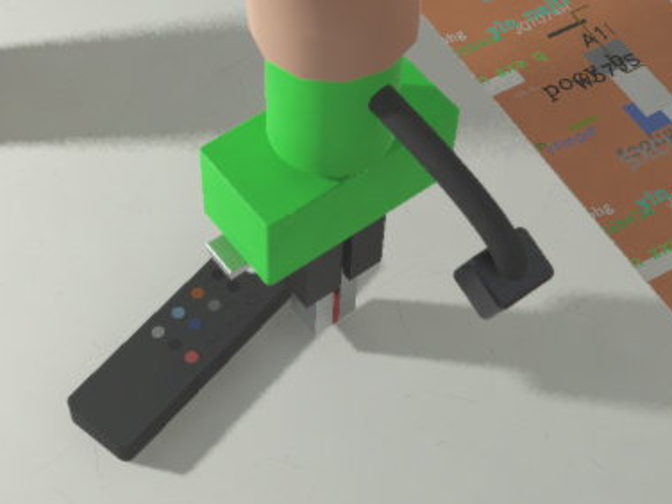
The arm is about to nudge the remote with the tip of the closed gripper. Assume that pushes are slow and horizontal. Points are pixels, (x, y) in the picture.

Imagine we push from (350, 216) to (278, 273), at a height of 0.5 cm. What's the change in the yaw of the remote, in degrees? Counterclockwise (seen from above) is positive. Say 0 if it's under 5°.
0
